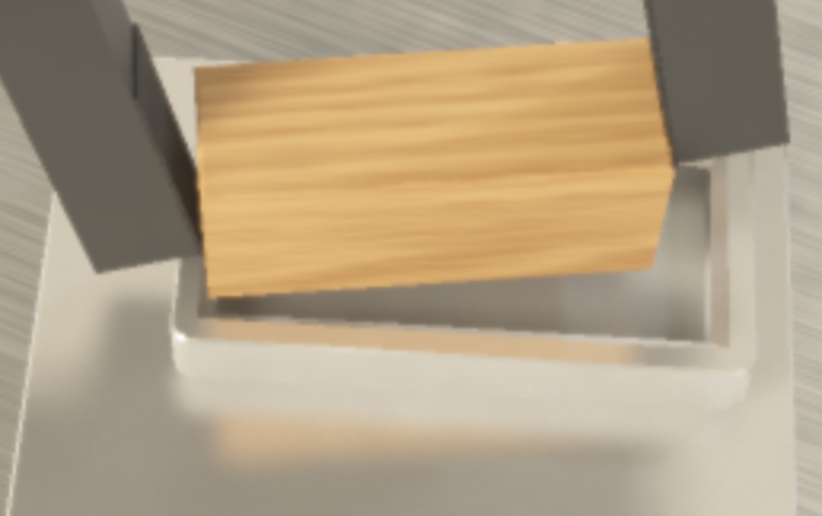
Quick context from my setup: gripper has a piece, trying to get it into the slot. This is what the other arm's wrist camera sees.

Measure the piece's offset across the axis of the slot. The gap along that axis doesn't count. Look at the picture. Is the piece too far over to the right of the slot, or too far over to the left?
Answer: left

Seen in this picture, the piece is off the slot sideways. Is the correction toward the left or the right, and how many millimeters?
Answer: Toward the right, 5.6 mm

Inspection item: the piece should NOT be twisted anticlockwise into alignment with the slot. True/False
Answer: True

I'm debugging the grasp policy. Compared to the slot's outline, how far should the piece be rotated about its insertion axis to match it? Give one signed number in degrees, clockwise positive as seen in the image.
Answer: 8°
